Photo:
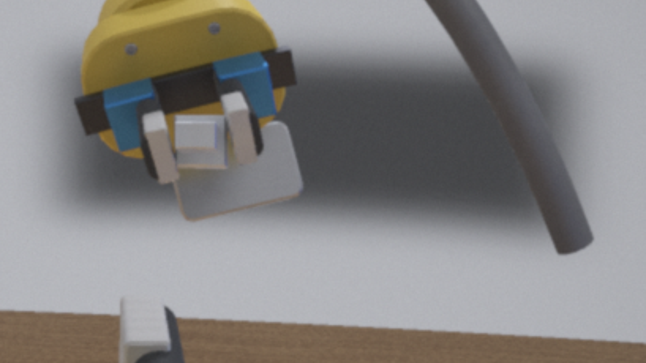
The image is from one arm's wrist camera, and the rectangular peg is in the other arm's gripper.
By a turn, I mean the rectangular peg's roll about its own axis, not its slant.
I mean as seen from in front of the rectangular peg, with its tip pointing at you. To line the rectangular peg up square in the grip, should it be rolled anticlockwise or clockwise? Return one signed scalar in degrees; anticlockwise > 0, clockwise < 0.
14.7
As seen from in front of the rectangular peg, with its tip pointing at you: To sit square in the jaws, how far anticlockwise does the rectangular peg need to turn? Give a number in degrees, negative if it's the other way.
14.7
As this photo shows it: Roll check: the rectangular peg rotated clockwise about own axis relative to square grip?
Yes
